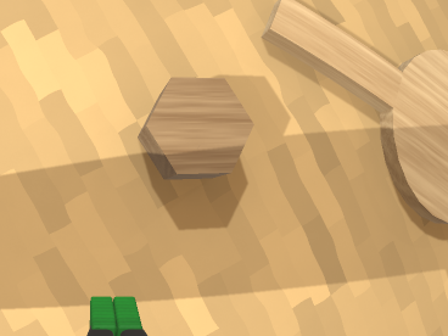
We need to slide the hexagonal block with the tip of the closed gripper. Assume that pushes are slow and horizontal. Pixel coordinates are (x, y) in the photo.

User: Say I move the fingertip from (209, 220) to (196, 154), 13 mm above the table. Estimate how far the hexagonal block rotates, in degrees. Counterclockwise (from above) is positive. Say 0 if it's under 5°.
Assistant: 0
